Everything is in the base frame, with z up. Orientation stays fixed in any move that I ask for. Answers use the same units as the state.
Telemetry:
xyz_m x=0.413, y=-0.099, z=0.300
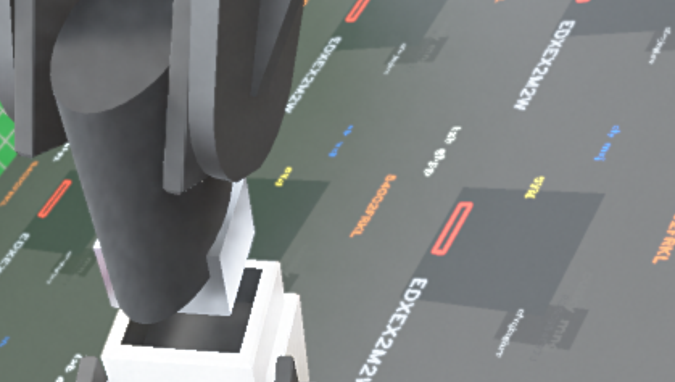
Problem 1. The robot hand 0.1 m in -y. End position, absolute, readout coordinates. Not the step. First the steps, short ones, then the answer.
Now at x=0.413, y=-0.099, z=0.300
Move by x=0.000, y=-0.100, z=0.000
x: 0.413 + 0.000 = 0.413
y: -0.099 - 0.100 = -0.199
z: 0.300 + 0.000 = 0.300
Final answer: x=0.413, y=-0.199, z=0.300
